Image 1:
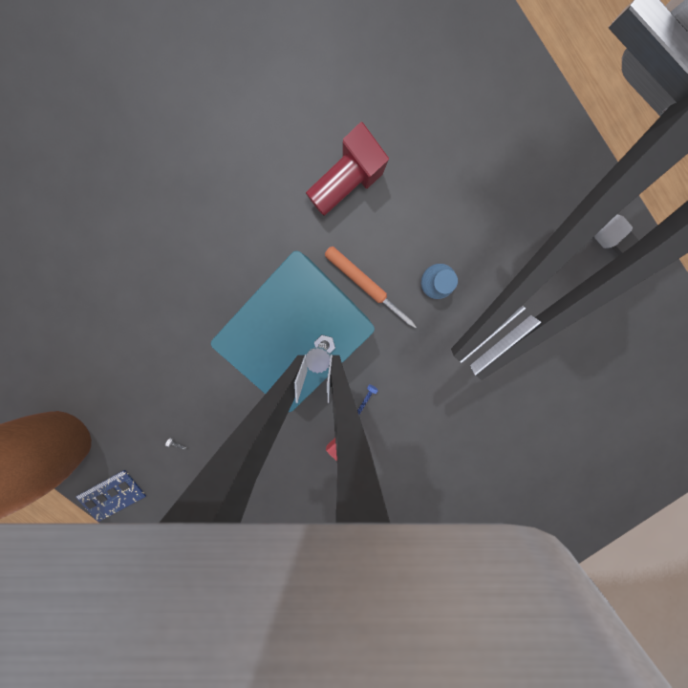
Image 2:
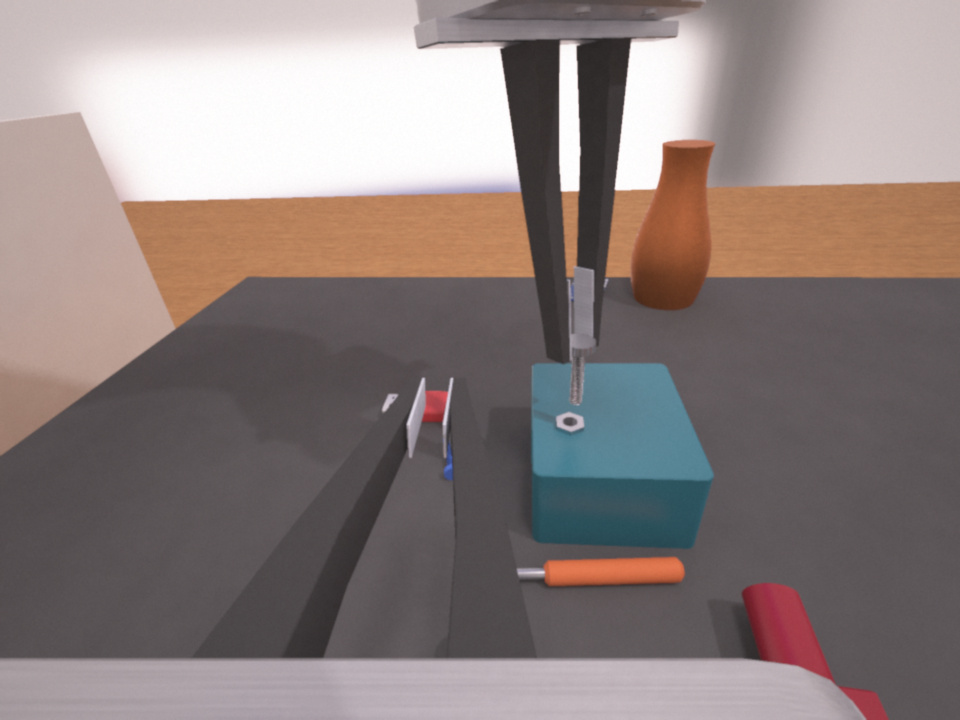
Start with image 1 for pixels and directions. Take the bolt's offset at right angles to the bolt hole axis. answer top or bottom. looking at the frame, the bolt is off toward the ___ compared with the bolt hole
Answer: top

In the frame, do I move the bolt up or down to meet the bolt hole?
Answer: down

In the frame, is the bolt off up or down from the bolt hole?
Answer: up
